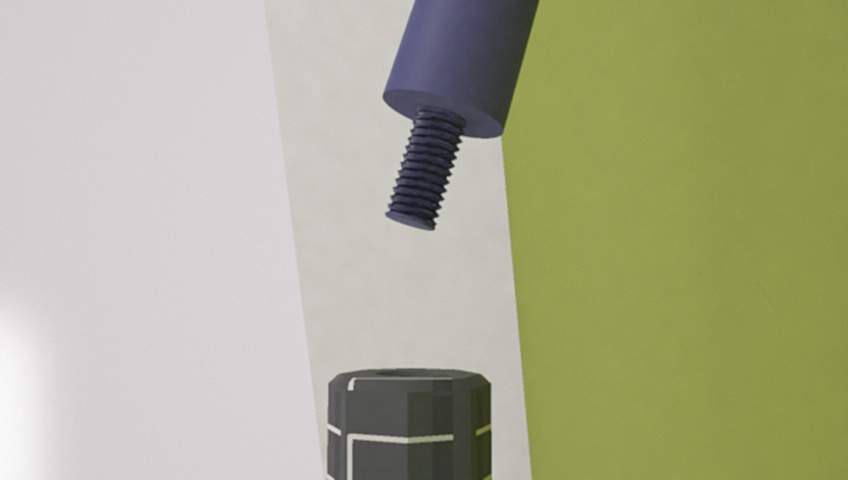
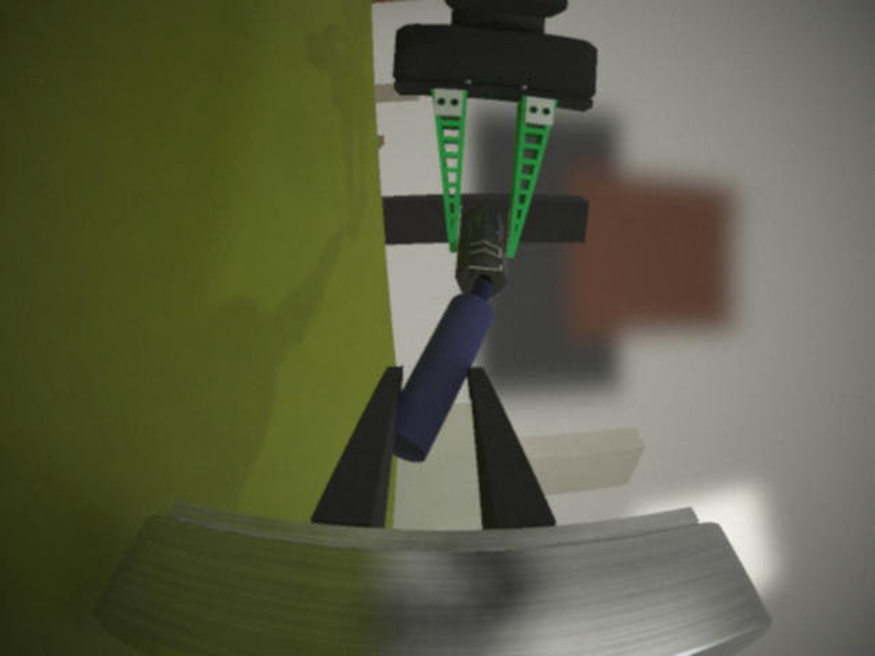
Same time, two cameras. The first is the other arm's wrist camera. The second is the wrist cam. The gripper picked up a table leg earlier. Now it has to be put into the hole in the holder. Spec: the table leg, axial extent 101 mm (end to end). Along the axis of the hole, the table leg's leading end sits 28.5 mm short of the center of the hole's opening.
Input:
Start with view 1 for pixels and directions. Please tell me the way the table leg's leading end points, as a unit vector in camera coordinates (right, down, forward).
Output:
[-0.29, 0.95, -0.11]
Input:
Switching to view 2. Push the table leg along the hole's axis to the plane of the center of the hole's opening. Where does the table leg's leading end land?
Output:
[483, 257]
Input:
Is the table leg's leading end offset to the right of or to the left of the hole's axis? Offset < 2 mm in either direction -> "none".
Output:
none
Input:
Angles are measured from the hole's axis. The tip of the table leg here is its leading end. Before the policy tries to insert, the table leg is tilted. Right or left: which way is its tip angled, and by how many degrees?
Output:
Right, 17 degrees
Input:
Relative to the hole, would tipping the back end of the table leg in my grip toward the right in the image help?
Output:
Yes
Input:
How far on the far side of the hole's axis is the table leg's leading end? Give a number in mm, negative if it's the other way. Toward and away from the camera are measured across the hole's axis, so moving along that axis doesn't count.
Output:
-18
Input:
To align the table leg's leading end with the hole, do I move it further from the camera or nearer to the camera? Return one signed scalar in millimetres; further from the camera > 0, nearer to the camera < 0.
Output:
18
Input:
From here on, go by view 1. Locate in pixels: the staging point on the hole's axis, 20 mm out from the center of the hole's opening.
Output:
[405, 274]
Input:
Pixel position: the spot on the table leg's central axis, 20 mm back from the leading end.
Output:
[441, 120]
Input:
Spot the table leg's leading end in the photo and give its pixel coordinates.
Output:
[409, 223]
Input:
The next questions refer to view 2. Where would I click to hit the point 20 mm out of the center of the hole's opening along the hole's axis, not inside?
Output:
[482, 303]
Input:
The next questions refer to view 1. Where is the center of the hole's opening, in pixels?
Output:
[405, 373]
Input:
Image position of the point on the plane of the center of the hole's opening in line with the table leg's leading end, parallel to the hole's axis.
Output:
[409, 382]
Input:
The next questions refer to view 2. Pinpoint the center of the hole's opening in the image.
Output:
[482, 281]
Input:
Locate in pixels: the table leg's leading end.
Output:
[483, 287]
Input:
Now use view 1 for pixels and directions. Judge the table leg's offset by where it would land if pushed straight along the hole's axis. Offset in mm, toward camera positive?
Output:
18 mm
